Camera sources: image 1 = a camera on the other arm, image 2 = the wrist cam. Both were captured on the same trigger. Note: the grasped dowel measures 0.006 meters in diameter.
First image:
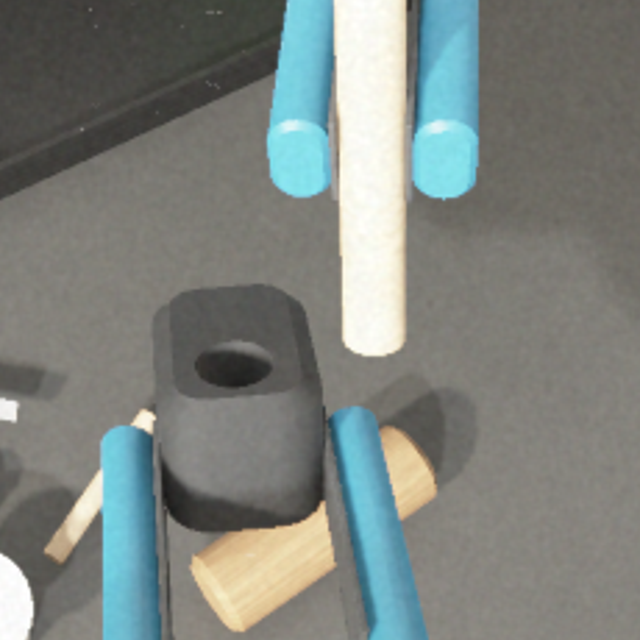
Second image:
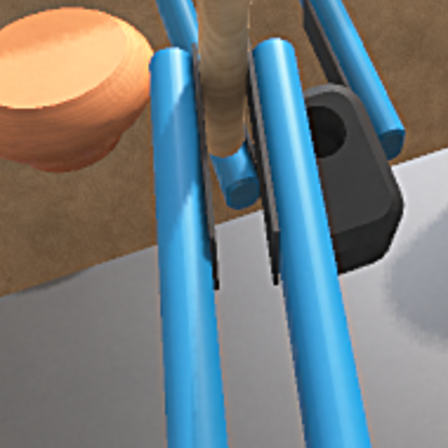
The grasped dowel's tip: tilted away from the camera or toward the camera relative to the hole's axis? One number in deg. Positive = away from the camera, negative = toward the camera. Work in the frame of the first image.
0.2

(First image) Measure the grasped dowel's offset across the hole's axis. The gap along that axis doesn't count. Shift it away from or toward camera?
Away

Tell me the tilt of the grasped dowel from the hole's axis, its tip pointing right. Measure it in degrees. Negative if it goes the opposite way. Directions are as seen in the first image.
1.4

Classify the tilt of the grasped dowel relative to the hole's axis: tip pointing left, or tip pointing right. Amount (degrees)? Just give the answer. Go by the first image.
right, 1.4°
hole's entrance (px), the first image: (234, 363)
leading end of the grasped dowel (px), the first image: (374, 337)
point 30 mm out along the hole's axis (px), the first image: (218, 93)
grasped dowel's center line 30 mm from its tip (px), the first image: (371, 54)
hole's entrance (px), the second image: (318, 131)
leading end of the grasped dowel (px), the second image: (222, 137)
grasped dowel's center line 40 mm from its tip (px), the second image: (223, 3)
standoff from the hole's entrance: 3.5 mm
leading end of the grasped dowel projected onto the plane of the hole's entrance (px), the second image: (223, 146)
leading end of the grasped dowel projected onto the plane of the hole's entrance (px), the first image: (373, 366)
